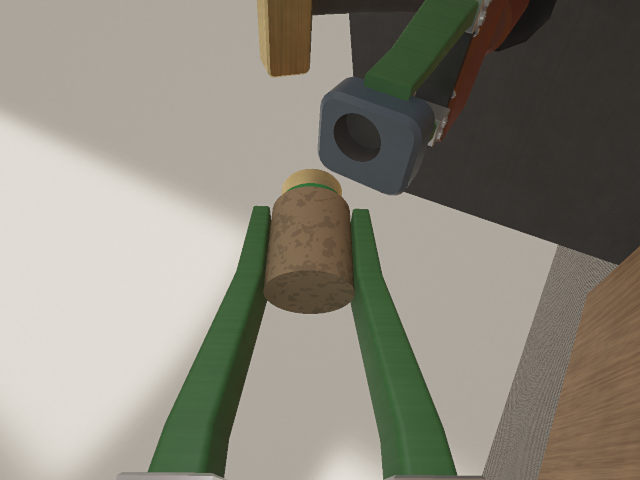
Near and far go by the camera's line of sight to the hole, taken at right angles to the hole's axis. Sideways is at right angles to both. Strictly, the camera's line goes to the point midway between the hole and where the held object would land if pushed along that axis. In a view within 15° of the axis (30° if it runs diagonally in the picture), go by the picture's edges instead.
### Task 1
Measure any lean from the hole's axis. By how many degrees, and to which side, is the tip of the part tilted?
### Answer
28° to the left
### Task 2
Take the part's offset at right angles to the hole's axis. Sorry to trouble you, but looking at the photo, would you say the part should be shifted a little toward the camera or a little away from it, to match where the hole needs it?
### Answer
toward
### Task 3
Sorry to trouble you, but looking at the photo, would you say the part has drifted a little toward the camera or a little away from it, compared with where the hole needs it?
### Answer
away
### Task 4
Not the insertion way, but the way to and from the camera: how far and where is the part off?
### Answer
1.7 mm too far from the camera
